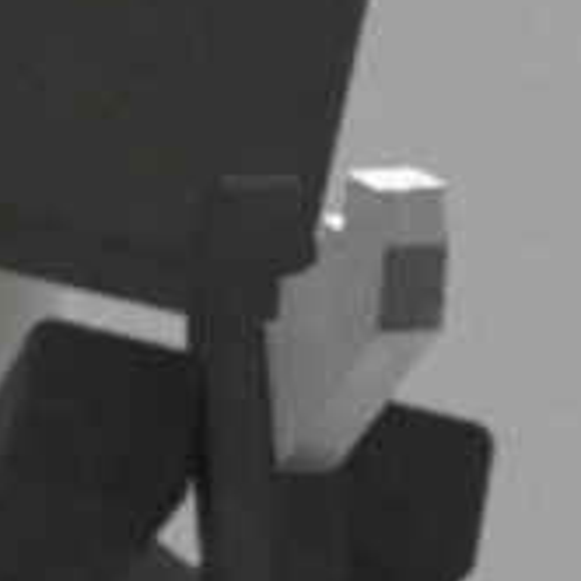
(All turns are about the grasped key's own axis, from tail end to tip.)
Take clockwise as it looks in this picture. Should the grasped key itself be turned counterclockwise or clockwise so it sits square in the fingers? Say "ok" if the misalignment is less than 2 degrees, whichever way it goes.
clockwise
